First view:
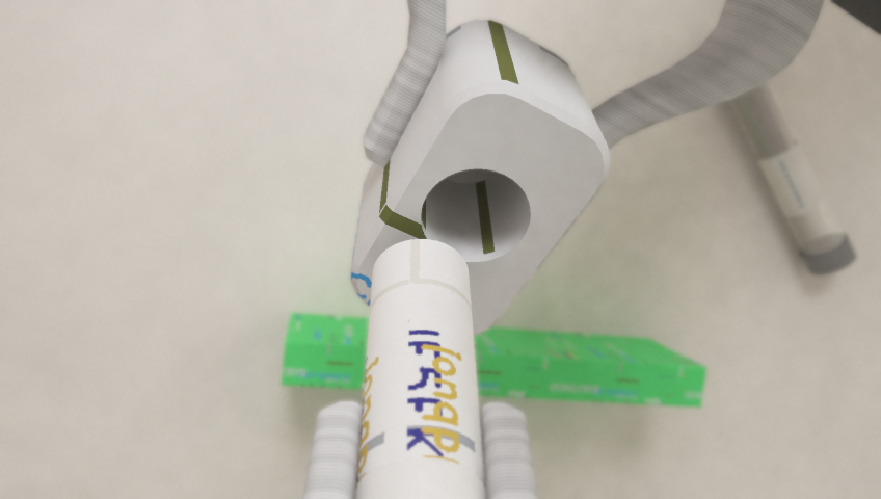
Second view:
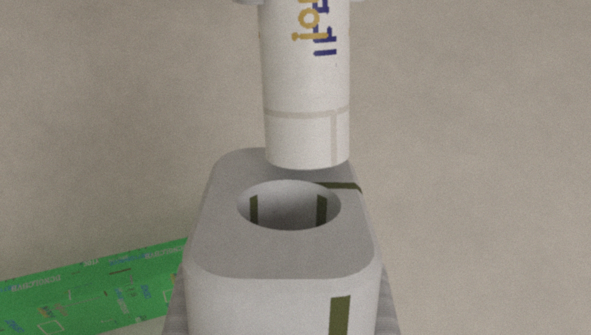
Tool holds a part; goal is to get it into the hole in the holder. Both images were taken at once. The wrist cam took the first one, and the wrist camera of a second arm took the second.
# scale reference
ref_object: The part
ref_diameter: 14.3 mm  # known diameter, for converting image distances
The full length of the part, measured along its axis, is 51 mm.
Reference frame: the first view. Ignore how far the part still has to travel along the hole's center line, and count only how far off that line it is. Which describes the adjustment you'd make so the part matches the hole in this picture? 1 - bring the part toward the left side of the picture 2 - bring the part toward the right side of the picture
2
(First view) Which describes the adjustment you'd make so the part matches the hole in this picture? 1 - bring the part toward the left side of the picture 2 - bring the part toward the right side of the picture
2
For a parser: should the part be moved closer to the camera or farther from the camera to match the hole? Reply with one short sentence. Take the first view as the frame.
It should be moved closer to the camera.
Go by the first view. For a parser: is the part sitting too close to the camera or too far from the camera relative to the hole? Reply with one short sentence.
It is too far from the camera.
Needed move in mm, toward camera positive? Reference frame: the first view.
7.7 mm
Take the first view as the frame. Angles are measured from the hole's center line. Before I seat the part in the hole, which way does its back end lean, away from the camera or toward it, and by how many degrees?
Away from the camera, by 6 degrees.
